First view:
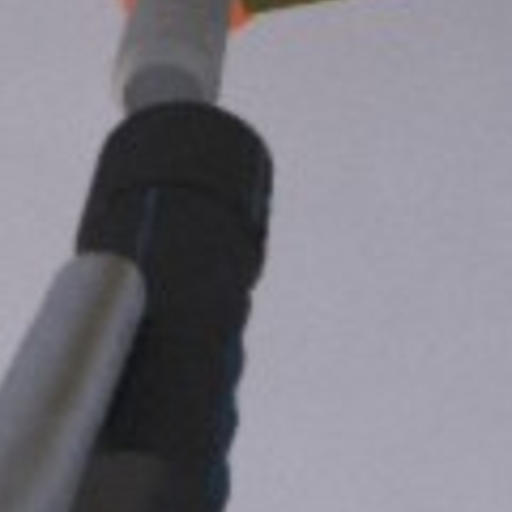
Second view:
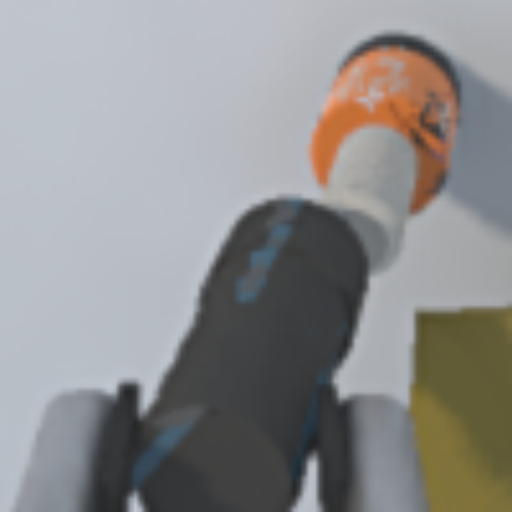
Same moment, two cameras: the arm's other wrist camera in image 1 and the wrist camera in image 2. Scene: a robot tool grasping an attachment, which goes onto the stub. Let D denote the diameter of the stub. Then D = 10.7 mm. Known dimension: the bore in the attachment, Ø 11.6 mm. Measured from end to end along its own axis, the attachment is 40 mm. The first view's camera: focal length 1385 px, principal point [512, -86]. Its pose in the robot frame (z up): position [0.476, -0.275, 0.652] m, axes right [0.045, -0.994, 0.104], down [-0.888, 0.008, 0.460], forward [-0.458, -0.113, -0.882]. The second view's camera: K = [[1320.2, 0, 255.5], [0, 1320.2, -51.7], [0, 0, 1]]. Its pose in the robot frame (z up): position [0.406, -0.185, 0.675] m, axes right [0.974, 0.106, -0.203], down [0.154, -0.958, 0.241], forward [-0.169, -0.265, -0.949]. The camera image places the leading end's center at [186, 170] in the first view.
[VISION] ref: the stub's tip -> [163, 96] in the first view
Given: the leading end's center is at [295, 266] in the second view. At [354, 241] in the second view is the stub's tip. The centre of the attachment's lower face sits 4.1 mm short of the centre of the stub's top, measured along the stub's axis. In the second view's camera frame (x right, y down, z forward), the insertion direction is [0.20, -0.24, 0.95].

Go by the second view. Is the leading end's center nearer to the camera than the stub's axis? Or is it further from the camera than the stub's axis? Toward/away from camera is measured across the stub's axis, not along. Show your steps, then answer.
The second view: leading end at [295, 266], stub at [354, 241]
The first view: leading end at [186, 170], stub at [163, 96]
Let g be the gap along the axis, d the offset away from the second view's camera, and s the offset to the right in the second view
s ≈ -5.4 mm
In the second view it looks 4.6 mm out along the axis: 0.46 g + 0.89 d + 0.03 s = 4.6
In the first view it looks 6.6 mm out along the axis: 0.58 g - 0.05 d - 0.81 s = 6.6
Solving: g = 4.1 mm, d = 3.2 mm
Answer: Further
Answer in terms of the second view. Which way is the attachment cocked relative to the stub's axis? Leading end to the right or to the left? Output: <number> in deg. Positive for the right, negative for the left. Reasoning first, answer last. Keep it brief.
Leading end at [295, 266]
30 mm back along its center line: [237, 413]
If it were straight, that would be at [239, 418]
The difference has a component of 3.2 px to the left
At about 10.91 px/mm, that's 3.2 / 10.91 = 0.3 mm
Its back end leans asin(0.3 / 30) = 1° that way, so its leading end points to the right
Answer: 1
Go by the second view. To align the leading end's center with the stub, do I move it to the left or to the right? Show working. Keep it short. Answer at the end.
Leading end at [295, 266], stub at [354, 241]
Gap along the axis ≈ 4.1 mm
Pushed straight on, it lands at [302, 249]
Its miss has a component of 47.2 px to the left
Scale that way ≈ 8.68 px/mm
Offset = 47.2 / 8.68 = 5.4 mm
Answer: Right
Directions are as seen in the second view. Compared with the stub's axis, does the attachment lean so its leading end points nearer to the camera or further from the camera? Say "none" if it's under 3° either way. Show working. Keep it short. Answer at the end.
If it were straight, the attachment would be seen about 29° from end-on
It's seen about 28° from end-on
Its back end leans 29 - 28 = 1° nearer to the camera, so its leading end points further from the camera
Answer: none
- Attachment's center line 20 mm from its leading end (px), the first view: [158, 317]
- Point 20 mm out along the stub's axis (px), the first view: [135, 230]
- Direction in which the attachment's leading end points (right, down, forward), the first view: [-0.09, -0.47, 0.88]
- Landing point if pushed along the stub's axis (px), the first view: [191, 144]
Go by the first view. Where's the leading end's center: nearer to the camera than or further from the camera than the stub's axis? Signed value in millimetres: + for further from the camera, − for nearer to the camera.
5.3
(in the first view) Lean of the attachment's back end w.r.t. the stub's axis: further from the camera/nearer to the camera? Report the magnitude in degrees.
Further, 1°
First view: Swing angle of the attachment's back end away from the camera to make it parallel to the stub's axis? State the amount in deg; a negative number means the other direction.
-1
